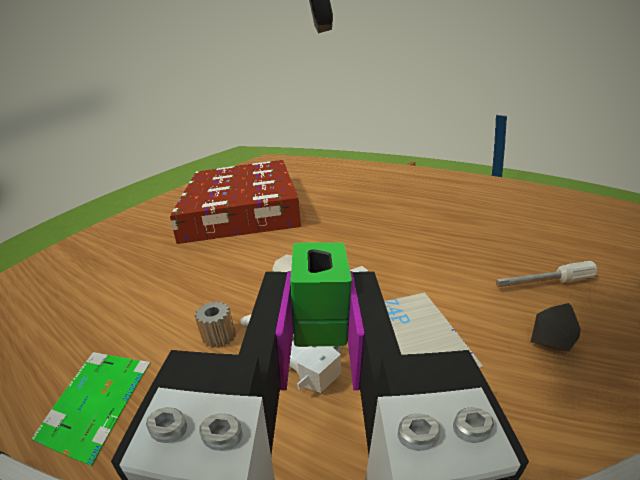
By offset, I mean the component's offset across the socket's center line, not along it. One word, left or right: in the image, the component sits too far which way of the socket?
right
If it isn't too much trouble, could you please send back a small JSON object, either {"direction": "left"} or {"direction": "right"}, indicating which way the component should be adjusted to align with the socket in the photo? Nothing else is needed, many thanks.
{"direction": "left"}
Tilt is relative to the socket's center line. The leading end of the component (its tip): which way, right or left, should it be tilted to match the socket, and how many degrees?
Left, 11°
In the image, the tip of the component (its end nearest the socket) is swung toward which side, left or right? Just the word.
right
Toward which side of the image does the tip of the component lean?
Right
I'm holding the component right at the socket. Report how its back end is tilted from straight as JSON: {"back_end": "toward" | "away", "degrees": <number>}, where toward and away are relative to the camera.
{"back_end": "away", "degrees": 5}
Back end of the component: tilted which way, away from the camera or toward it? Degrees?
Away from the camera, 5°
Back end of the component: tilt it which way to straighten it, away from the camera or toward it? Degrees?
Toward the camera, 5°
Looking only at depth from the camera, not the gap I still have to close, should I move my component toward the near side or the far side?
Toward the far side.
